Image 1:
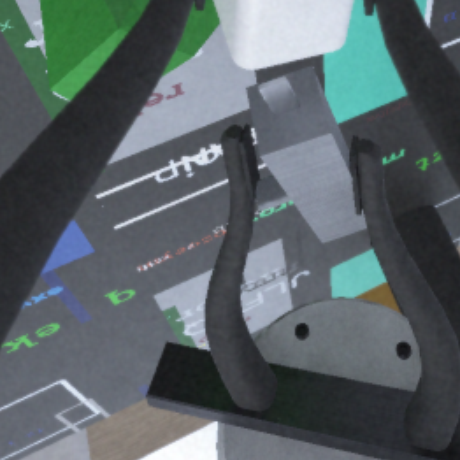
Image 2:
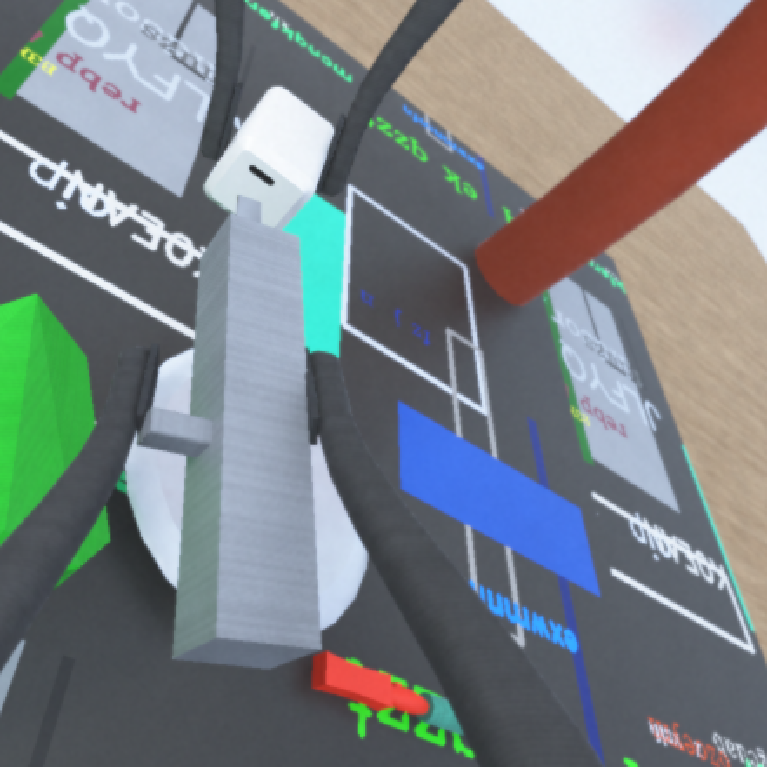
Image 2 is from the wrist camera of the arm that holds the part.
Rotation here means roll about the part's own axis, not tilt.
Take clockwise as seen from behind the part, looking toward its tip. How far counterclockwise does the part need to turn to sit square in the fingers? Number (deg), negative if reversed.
24
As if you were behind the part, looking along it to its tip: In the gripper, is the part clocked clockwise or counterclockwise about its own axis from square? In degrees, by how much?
Clockwise, 24°
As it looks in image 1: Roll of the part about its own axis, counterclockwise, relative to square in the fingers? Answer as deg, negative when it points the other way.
24
